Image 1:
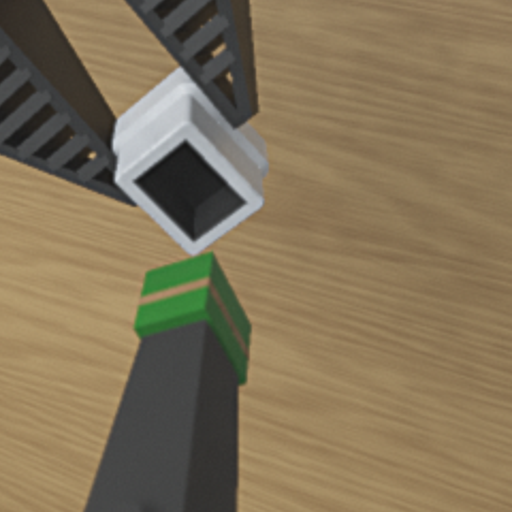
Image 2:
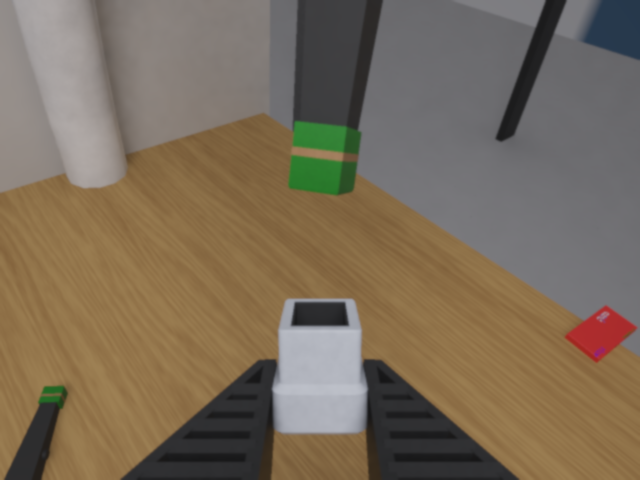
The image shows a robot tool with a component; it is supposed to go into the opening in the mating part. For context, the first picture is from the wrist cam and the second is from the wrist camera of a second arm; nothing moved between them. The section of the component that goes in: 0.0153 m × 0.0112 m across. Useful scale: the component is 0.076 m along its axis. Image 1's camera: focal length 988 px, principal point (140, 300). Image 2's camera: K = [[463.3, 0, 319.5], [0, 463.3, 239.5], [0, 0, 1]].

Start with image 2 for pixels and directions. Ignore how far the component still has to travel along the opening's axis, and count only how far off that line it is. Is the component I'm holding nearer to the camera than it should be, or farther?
It's farther than it should be.

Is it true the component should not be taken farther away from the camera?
Yes

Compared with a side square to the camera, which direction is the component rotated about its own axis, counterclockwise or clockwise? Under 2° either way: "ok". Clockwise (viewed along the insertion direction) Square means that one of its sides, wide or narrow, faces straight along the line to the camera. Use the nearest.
Clockwise

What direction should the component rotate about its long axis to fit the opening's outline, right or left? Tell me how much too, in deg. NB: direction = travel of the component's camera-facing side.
Right, 17°

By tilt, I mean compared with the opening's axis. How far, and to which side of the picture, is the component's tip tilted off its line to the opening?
7° to the left

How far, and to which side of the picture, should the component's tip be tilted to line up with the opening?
7° to the right
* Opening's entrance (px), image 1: (190, 192)
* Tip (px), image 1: (200, 295)
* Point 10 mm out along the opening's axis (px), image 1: (189, 220)
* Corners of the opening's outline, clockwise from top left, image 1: (136, 181), (185, 142), (243, 202), (194, 238)
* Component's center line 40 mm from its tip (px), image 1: (168, 496)
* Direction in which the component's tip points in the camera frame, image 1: [0.14, -0.63, 0.77]
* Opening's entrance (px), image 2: (319, 313)
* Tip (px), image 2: (322, 190)
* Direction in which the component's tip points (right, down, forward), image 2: [-0.12, 0.97, 0.19]
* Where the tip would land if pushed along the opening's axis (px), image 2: (322, 307)
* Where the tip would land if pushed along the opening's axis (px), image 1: (200, 207)

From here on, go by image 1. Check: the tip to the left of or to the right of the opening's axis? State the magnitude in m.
Right, 0.0019 m
